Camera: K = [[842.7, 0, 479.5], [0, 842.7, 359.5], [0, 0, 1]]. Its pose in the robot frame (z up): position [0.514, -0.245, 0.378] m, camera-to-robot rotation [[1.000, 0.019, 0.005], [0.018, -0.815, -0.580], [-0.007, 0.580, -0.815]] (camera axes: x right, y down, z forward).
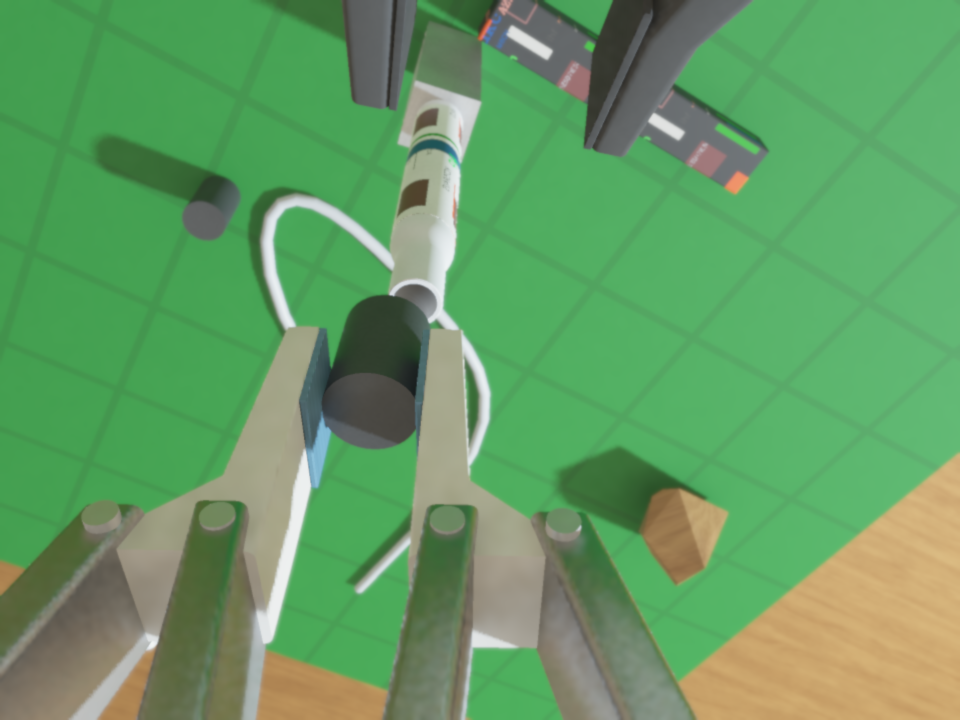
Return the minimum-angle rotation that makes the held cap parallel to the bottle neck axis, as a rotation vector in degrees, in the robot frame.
[0, 2, 0]
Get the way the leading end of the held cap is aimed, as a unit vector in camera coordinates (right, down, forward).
[0.03, -0.58, 0.81]
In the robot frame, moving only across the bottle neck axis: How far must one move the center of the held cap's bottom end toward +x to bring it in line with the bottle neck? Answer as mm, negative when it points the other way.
+4.5
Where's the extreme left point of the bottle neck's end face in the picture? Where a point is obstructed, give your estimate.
(387, 298)
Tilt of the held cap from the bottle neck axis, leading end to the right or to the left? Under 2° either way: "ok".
ok
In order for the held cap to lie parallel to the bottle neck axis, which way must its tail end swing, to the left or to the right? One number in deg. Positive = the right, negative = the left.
+1
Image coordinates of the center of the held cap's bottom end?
(388, 330)
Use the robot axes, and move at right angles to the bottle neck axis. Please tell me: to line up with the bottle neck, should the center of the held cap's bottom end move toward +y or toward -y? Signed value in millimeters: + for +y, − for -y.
+0.1
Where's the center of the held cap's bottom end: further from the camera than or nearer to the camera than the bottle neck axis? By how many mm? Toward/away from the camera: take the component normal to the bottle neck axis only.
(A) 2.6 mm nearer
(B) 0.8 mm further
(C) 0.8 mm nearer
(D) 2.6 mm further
B
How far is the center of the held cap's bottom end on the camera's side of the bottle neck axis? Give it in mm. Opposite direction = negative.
-0.8
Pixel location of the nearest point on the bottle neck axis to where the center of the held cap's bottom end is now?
(411, 330)
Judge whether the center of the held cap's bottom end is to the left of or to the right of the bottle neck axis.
Left
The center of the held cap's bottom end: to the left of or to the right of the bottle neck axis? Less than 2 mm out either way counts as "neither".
Left
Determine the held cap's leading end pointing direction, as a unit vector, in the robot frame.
[0.03, 0.01, -1.00]
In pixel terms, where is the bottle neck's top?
(414, 303)
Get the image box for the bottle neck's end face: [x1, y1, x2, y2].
[387, 279, 442, 326]
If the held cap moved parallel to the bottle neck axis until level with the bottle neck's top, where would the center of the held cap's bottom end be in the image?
(393, 303)
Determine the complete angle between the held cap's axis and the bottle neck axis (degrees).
2
